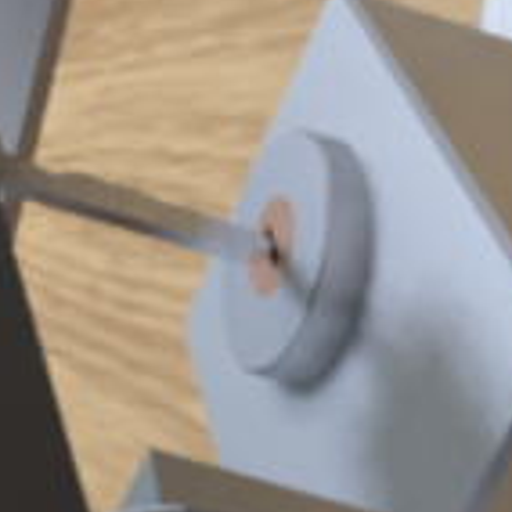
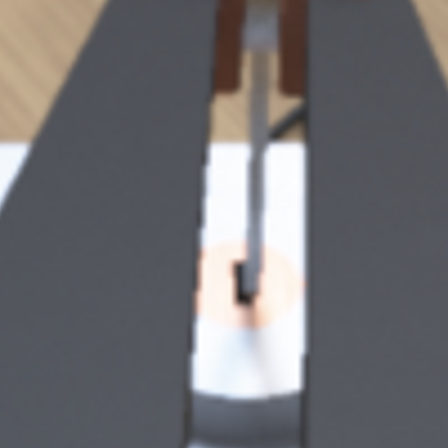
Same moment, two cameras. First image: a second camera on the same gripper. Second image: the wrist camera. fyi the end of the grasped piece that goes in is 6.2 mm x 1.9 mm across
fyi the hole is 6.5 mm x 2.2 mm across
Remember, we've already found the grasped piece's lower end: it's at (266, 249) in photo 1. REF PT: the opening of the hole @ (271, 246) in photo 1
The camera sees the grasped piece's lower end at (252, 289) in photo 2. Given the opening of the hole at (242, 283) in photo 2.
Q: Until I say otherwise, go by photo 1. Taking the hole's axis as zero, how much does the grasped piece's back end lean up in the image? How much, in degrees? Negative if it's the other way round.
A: 0
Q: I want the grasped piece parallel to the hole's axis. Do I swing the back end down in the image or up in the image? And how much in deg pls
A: 0°
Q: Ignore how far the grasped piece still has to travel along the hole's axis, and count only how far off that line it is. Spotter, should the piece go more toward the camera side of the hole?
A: No
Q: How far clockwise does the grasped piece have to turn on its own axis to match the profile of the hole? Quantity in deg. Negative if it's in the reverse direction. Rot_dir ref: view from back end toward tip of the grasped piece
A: -4
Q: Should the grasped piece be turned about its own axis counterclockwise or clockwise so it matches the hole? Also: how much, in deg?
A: 4° counterclockwise
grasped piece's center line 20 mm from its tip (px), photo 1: (108, 201)
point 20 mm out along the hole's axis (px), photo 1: (115, 199)
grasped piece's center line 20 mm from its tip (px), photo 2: (258, 131)
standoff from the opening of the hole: 2 mm
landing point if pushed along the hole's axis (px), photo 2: (252, 301)
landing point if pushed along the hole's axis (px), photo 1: (278, 252)
